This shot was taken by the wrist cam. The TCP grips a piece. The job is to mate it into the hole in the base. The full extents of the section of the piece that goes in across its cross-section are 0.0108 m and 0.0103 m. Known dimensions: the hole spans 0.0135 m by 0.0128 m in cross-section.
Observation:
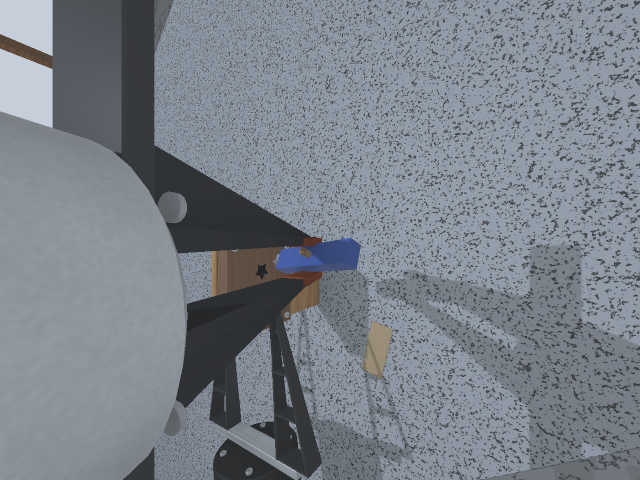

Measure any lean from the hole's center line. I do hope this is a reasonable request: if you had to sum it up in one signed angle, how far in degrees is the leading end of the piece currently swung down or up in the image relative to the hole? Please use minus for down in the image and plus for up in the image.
-6°
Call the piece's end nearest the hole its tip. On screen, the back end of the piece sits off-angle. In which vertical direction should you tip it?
Down
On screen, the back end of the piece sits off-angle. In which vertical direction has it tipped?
Up
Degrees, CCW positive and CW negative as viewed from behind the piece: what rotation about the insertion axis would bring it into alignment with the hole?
27°
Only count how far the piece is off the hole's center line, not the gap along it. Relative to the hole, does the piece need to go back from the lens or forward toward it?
Back from the lens, 2.3 mm.
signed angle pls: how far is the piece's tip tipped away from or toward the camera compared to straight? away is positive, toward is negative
+11°
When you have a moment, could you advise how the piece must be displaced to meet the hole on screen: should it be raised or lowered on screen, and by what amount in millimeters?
Lowered, 7.8 mm
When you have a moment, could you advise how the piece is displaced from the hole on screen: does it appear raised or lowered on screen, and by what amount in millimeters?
Raised, 7.8 mm
